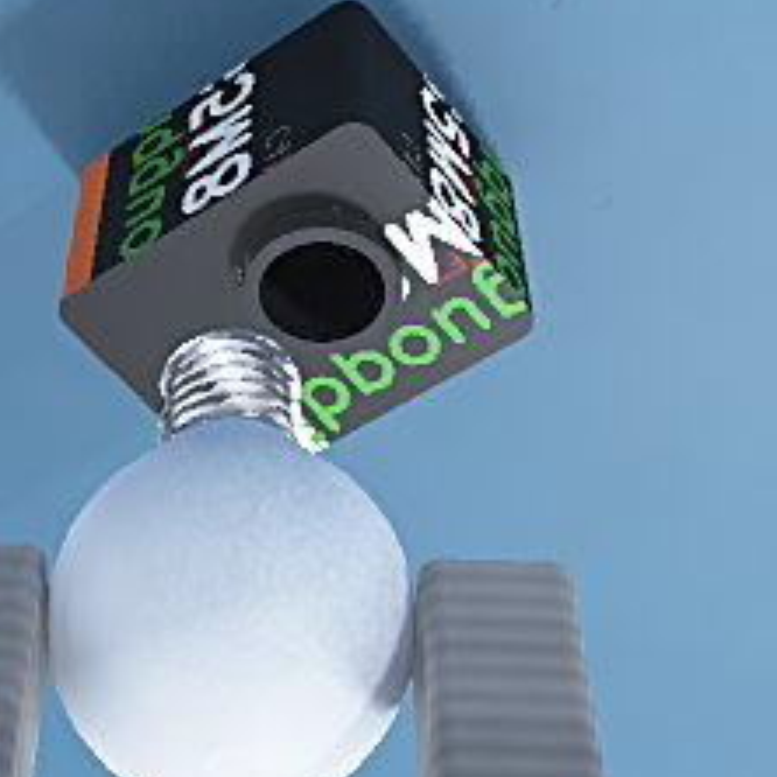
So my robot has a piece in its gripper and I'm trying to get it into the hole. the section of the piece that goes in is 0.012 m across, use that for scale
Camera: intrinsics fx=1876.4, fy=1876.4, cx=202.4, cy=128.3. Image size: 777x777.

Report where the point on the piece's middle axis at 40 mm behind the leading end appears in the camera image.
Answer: (231, 758)

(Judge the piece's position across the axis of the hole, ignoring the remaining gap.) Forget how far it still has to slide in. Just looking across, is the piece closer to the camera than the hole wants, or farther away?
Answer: closer

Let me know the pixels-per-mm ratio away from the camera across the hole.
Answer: 8.1

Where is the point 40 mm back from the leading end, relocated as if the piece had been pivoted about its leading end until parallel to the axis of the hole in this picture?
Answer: (210, 771)

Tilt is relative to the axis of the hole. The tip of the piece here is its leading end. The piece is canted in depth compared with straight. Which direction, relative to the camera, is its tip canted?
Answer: Away from the camera

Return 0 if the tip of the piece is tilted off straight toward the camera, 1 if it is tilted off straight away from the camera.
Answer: 1

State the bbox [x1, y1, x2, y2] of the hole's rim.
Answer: [258, 241, 385, 342]

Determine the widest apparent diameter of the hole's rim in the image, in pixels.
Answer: 127 px

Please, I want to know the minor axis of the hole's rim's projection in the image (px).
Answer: 100 px

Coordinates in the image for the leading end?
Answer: (230, 381)

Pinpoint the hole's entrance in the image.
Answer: (322, 293)

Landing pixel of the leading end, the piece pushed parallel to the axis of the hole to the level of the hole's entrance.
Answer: (238, 207)

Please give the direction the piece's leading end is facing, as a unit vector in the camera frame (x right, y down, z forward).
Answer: [0.01, -0.51, 0.86]

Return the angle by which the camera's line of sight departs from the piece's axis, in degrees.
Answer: 38 degrees

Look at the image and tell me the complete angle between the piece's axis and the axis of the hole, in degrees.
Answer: 3 degrees
